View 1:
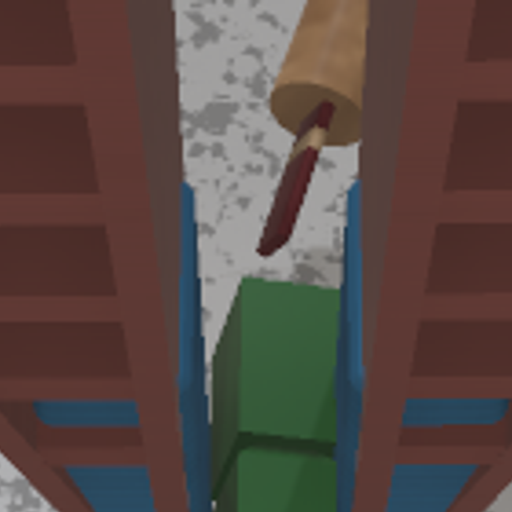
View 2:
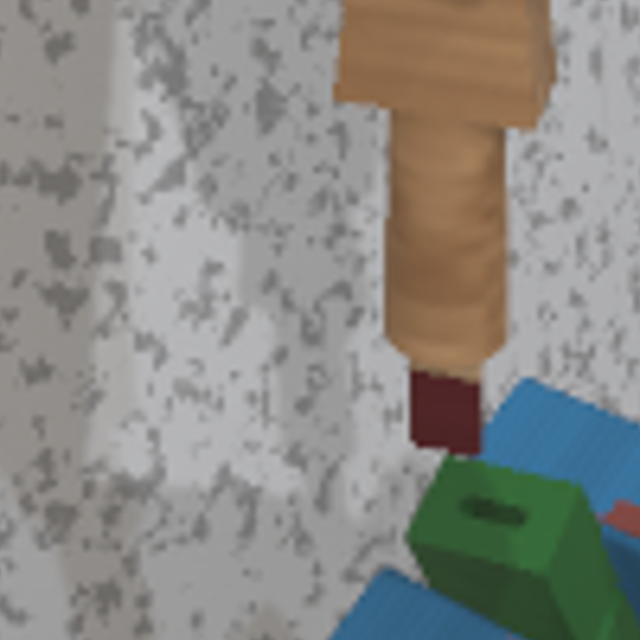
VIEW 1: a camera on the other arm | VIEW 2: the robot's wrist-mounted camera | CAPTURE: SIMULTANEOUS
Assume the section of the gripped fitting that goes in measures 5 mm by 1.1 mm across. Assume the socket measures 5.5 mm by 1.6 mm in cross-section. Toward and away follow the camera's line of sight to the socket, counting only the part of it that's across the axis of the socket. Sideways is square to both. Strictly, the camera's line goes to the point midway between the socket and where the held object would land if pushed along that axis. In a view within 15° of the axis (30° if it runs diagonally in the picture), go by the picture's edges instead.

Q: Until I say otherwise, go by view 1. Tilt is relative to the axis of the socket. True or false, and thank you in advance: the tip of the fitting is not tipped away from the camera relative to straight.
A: False
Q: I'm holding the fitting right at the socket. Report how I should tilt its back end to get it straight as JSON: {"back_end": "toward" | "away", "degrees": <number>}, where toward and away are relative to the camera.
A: {"back_end": "away", "degrees": 8}
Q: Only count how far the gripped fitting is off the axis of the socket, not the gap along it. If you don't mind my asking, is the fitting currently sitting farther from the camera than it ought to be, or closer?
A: farther
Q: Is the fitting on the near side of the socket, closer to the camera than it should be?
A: No
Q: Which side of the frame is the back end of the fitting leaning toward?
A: Right
